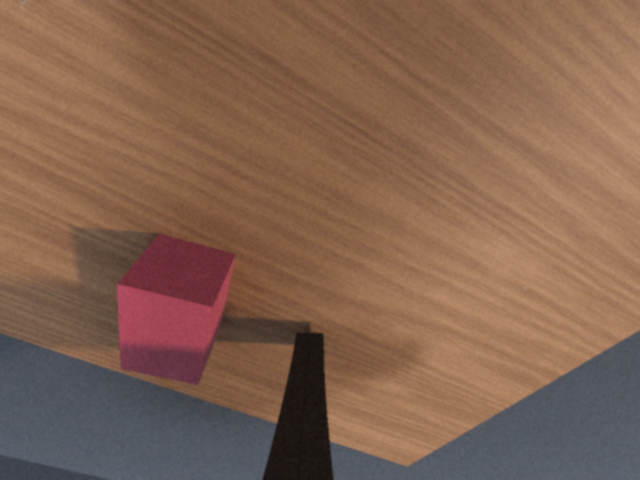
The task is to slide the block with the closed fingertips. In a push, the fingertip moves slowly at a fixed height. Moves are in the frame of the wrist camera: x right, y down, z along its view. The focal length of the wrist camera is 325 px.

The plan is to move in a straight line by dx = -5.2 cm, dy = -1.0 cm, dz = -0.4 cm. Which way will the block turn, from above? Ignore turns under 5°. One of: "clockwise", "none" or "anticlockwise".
clockwise
